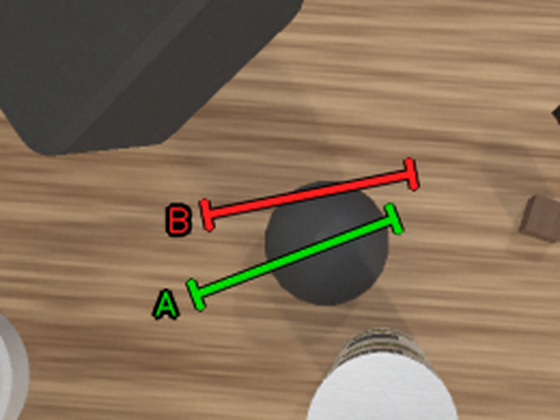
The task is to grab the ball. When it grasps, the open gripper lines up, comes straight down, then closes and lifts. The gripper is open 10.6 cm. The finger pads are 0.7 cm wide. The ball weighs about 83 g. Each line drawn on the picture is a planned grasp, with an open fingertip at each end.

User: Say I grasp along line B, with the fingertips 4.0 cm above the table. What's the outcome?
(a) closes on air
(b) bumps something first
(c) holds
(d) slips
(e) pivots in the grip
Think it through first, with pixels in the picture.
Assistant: Open fingertips: (206, 214) and (411, 173)
Way in: clear.
The fingers overlap it by 1.5 cm from their tips.
They meet a corner or a slope.
That's too steep for friction to hold.
Answer: d
